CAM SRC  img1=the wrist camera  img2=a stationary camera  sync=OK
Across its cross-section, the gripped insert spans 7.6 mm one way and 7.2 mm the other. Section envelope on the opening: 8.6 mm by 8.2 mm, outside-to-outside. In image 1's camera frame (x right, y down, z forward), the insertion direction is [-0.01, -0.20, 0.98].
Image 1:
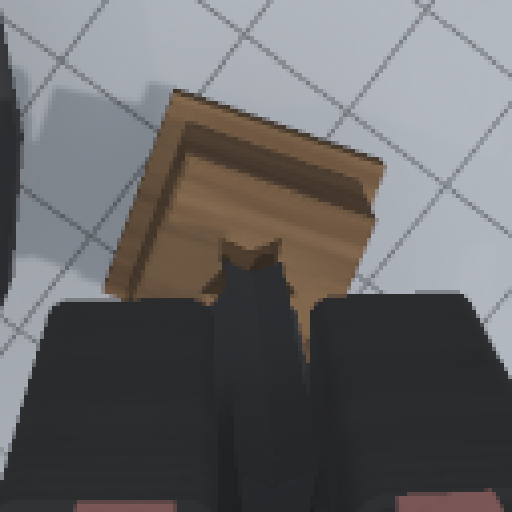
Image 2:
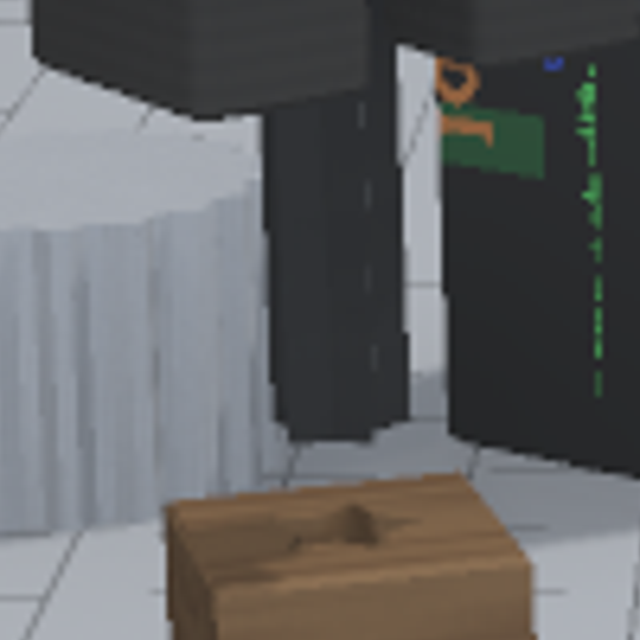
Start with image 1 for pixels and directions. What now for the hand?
It's lined up and straight, so guide it straight in.
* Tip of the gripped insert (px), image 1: [251, 297]
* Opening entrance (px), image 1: [248, 278]
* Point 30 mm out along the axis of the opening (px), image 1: [266, 432]
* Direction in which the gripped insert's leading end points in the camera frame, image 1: [-0.01, -0.20, 0.98]
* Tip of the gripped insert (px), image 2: [339, 429]
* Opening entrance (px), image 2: [344, 527]
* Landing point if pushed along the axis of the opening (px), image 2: [342, 526]
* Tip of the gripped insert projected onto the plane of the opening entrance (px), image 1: [249, 275]
